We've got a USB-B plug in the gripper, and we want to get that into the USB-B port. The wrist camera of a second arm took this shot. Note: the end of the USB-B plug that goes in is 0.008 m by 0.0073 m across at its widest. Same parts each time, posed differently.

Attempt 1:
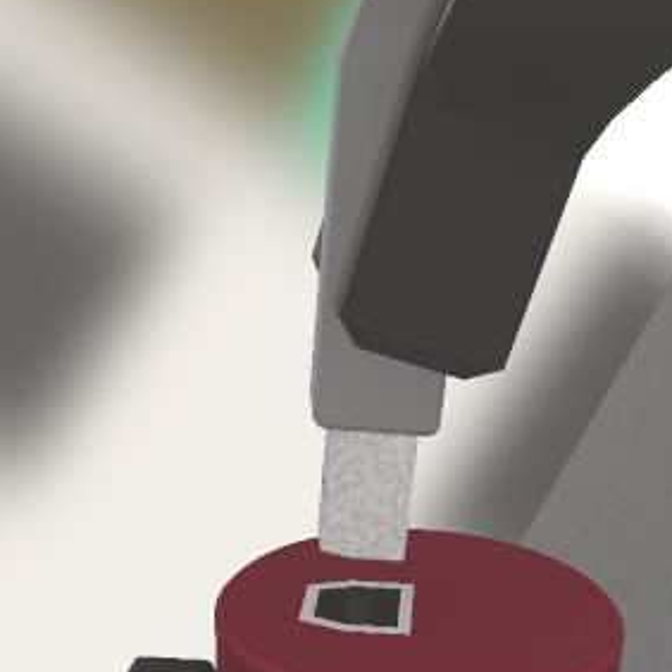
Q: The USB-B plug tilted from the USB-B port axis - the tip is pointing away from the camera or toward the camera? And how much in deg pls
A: 0°
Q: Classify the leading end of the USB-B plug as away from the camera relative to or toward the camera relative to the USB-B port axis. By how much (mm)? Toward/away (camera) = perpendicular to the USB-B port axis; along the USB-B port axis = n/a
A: 0 mm
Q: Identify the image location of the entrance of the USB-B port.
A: (357, 605)
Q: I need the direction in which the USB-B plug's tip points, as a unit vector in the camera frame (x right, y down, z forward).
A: [-0.11, 0.91, 0.39]
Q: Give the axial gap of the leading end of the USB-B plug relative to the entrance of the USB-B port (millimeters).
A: 6 mm

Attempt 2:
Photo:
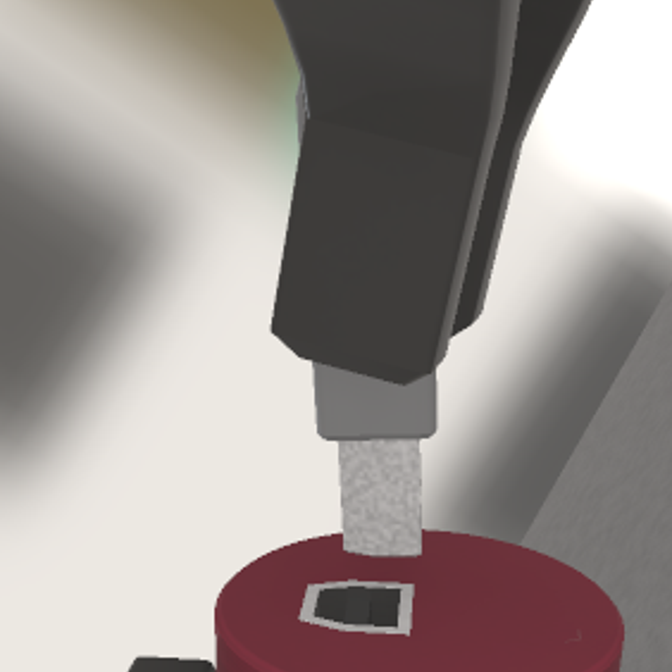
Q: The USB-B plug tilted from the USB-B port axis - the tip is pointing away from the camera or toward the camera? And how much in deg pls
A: away, 3°
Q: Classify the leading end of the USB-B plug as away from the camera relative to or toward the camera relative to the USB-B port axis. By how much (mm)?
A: away, 6 mm
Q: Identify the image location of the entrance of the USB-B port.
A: (357, 605)
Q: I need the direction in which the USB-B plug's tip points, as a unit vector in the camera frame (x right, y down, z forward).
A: [0.02, 0.90, 0.44]
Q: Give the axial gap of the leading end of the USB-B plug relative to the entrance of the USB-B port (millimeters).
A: 4 mm
